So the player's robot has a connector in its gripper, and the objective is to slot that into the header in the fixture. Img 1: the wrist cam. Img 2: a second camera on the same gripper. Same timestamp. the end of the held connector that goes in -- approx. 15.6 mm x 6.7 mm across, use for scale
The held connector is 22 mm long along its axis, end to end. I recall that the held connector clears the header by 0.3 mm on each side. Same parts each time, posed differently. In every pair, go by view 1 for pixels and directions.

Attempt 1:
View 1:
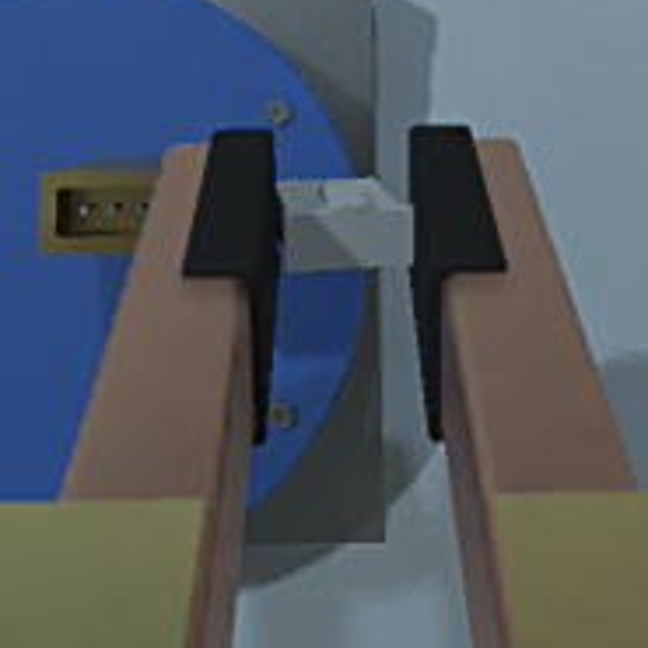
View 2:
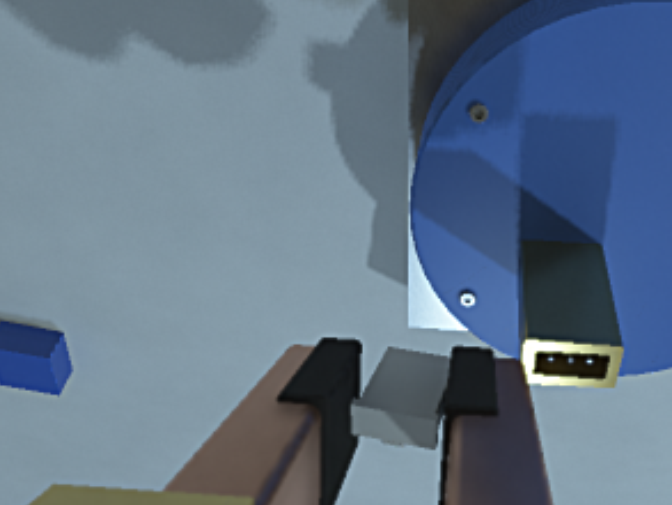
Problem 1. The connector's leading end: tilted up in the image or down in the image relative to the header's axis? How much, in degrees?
7° up
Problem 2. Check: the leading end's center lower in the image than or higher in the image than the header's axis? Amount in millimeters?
2 mm higher
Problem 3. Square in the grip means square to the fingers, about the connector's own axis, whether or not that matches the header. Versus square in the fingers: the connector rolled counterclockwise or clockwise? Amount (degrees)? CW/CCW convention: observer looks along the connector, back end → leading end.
1° clockwise
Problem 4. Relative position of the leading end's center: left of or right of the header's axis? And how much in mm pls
32 mm right
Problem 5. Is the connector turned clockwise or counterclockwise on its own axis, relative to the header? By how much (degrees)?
0°

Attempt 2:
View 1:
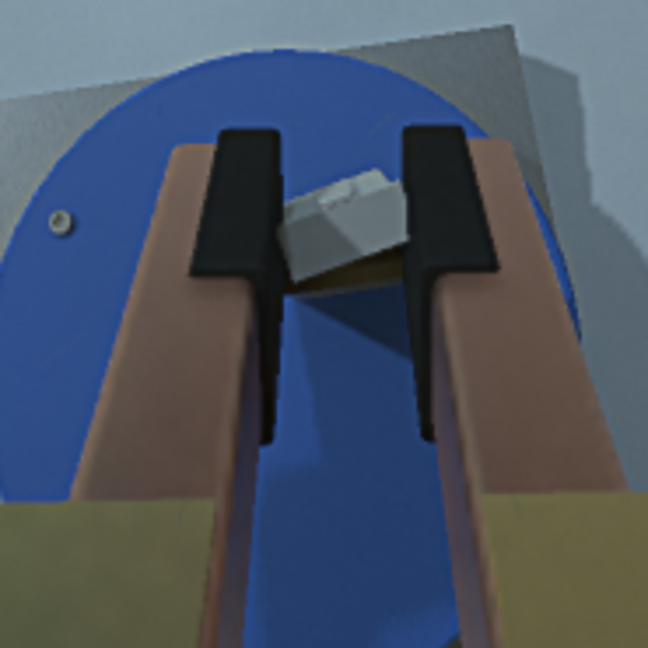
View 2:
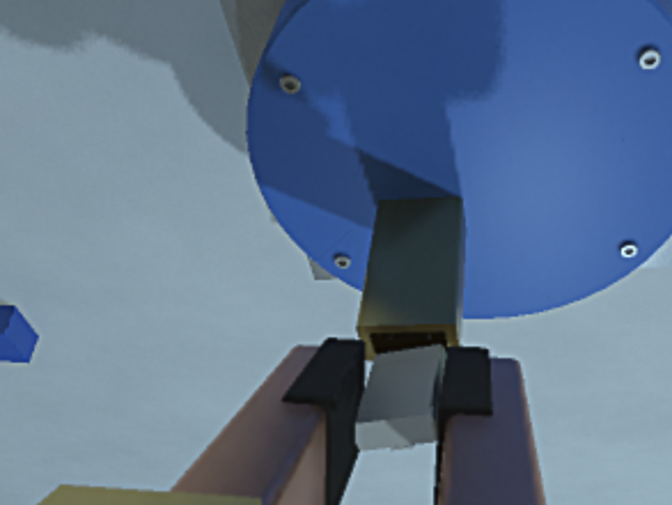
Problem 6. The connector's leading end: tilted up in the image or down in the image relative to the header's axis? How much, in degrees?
13° up
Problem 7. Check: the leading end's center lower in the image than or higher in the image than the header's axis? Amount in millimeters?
5 mm higher
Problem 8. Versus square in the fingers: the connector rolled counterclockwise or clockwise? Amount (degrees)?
18° counterclockwise
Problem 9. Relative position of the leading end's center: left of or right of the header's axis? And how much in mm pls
1 mm left
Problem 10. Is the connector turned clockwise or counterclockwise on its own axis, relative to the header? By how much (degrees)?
11° counterclockwise

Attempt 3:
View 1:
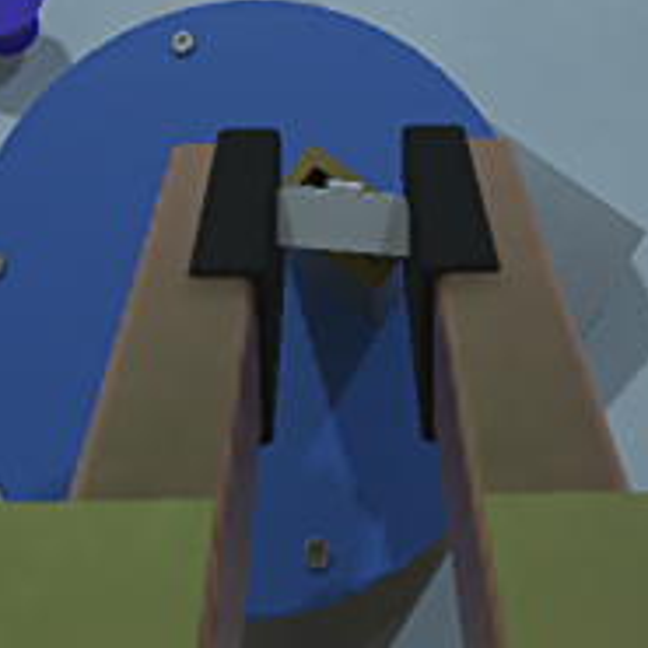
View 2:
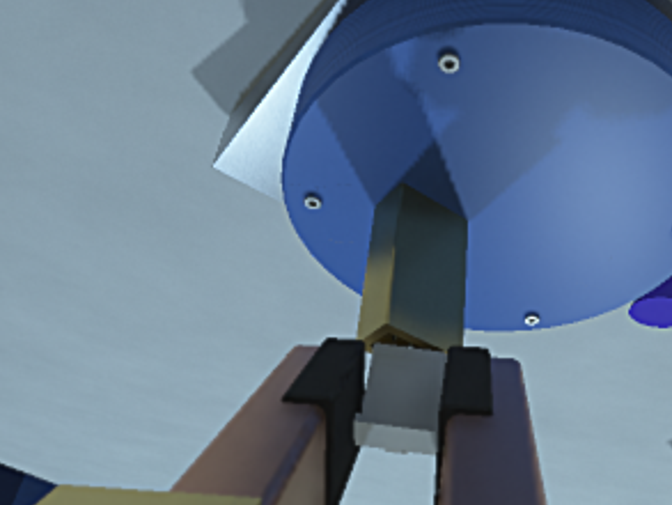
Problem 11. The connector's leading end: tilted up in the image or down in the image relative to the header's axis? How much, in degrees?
14° up
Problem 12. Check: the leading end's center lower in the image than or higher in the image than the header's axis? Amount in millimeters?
0 mm
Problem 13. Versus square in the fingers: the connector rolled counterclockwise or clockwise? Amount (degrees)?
6° clockwise
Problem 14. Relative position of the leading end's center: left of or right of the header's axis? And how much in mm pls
0 mm
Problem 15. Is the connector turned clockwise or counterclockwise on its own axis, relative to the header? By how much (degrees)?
32° counterclockwise

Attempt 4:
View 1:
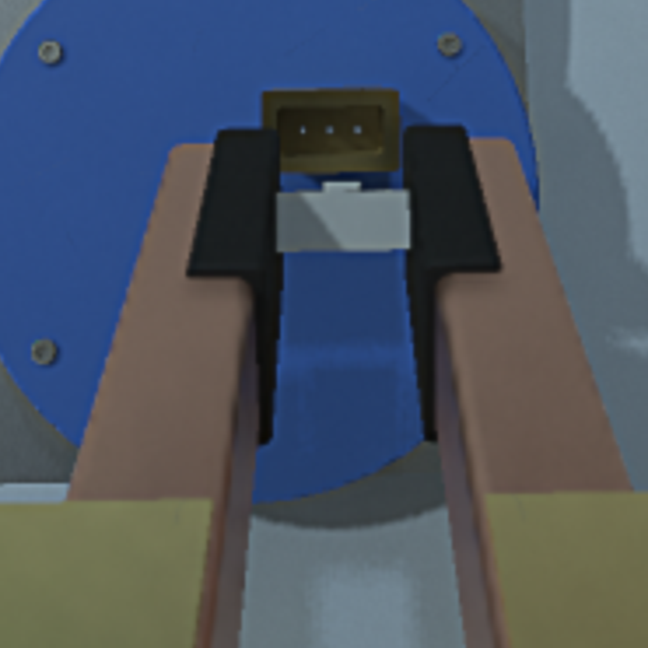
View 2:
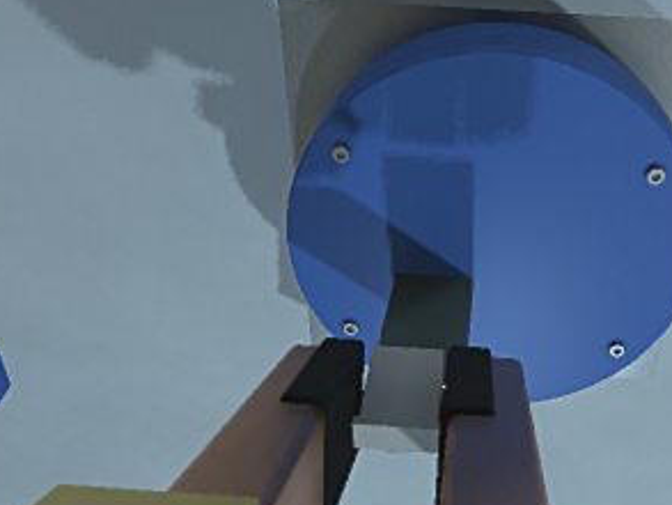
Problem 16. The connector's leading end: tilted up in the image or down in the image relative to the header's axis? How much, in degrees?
5° down
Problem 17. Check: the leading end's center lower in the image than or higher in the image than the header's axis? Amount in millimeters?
12 mm lower
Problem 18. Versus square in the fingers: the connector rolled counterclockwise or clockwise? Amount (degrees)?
0°
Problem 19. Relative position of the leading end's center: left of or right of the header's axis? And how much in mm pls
2 mm right
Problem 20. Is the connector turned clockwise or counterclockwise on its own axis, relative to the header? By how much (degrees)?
0°

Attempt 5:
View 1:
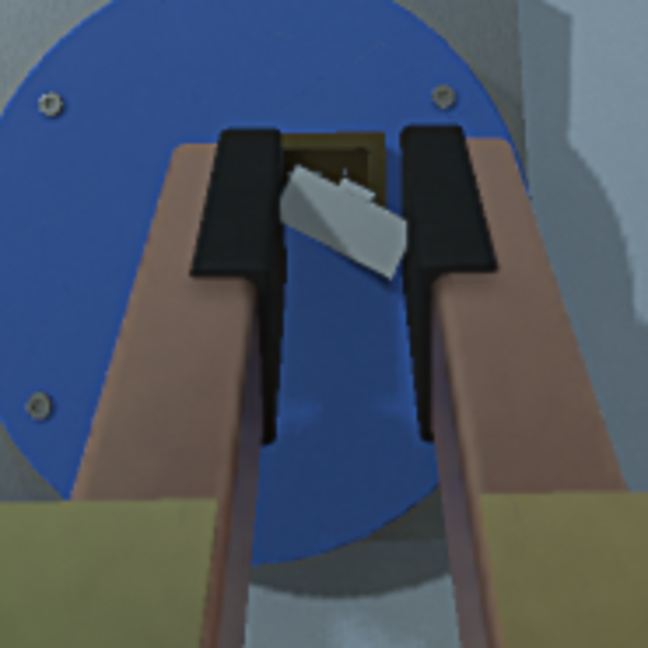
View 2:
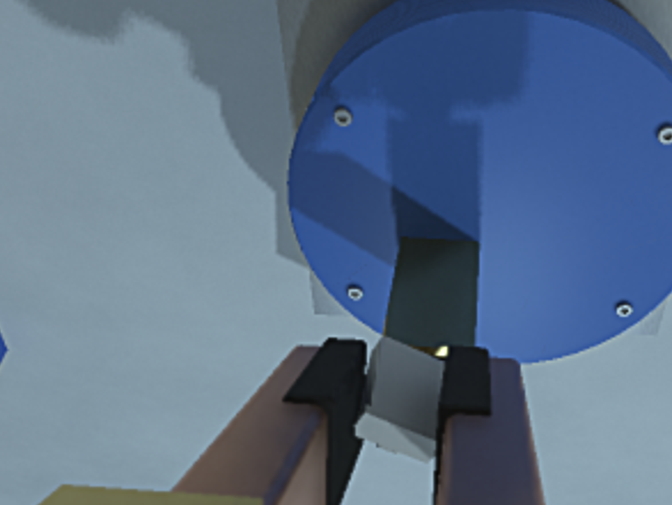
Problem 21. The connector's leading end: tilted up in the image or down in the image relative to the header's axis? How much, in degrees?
0°
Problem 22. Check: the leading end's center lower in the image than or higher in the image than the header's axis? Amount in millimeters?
6 mm lower
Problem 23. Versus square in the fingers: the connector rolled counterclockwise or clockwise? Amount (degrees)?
27° clockwise
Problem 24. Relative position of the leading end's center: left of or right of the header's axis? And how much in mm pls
4 mm right
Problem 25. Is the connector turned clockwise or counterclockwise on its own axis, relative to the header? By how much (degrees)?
27° clockwise

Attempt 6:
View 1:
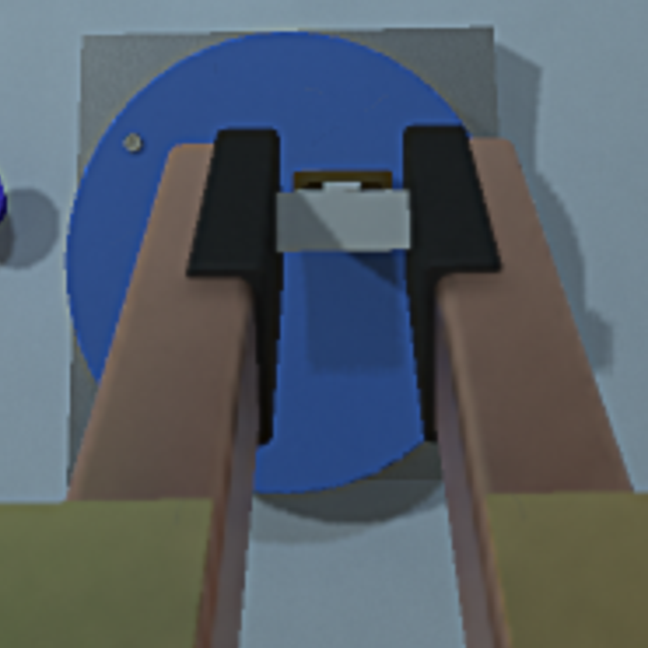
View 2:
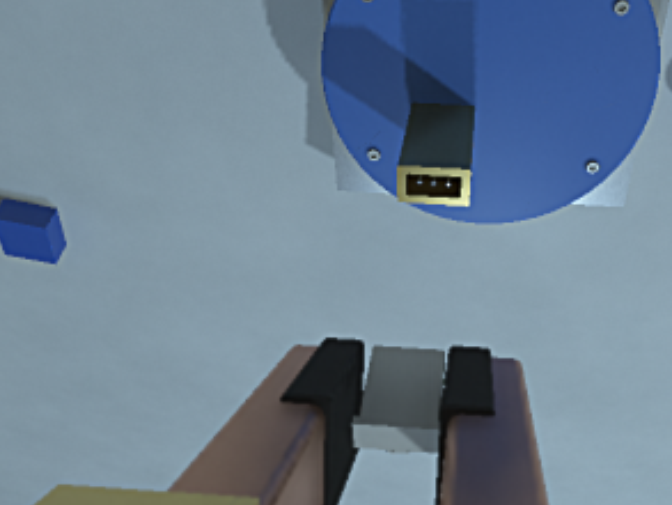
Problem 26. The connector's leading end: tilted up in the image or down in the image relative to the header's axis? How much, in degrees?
0°
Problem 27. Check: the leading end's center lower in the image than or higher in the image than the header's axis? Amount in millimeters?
0 mm
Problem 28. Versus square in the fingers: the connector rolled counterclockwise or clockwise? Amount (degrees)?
0°
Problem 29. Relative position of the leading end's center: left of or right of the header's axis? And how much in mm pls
0 mm
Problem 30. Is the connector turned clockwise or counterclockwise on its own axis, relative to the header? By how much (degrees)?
0°
